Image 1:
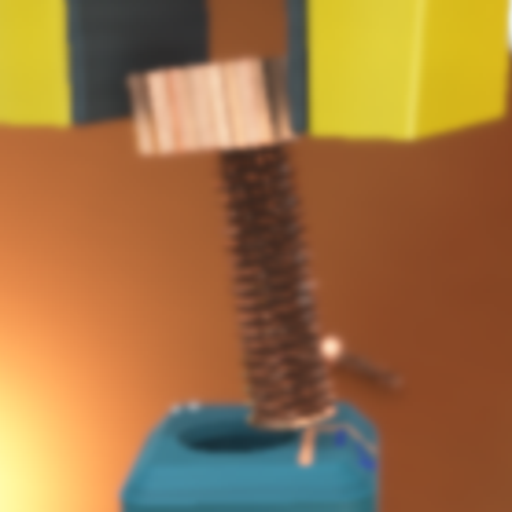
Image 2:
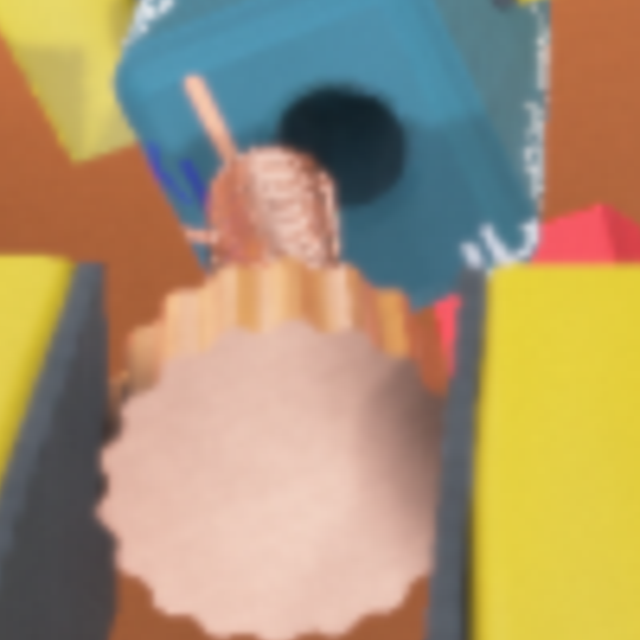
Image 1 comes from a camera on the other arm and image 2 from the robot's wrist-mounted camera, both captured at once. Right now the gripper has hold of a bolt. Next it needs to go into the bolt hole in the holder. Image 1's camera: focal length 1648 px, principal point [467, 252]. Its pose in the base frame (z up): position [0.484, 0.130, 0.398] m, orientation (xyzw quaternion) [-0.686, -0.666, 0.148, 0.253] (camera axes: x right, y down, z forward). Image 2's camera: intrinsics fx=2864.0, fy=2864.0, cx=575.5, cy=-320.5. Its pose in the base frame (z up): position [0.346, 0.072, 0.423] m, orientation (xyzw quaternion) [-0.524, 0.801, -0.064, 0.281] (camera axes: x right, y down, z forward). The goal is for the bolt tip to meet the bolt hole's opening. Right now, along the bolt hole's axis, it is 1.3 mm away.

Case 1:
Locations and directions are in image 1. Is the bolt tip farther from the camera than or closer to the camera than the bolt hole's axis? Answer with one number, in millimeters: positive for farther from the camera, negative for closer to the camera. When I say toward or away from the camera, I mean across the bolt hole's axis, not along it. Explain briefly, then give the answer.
Image 1: tip at [292, 418], bolt hole at [237, 436]
Image 2: tip at [270, 201], bolt hole at [338, 155]
Let g be the gap along the axis, d the offset away from image 1's camera, and s the offset to the right in image 1
s ≈ 4.8 mm
In image 1 it looks 1.3 mm out along the axis: 0.96 g + 0.28 d = 1.3
In image 2 it looks -3.6 mm across the axis (right is positive): 0.63 d - 0.78 s = -3.6
Solving: g = 1.3 mm, d = 0.2 mm
Answer: 0.2
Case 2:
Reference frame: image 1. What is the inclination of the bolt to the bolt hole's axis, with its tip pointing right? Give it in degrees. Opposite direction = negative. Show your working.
Tip at [292, 418]
30 mm back along its center line: [242, 79]
If it were straight, that would be at [285, 77]
The difference has a component of 43.1 px left
At about 11.89 px/mm, that's 43.1 / 11.89 = 3.6 mm
Its rear end leans asin(3.6 / 30) = 7° that way, so its tip points right
Answer: 7
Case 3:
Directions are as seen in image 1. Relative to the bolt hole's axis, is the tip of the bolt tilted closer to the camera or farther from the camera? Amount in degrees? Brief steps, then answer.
If it were straight, the bolt would be seen about 74° from end-on
It's seen about 78° from end-on
Its rear end leans 78 - 74 = 4° farther from the camera, so its tip points closer to the camera
Answer: 4° closer
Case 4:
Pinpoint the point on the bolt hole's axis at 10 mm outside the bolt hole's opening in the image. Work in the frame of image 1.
[234, 324]
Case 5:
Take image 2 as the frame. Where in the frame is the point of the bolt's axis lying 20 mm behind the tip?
[279, 368]
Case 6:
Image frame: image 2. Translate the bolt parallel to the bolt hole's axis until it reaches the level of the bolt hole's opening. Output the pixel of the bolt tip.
[272, 191]
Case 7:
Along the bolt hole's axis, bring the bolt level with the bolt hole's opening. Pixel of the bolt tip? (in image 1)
[293, 433]
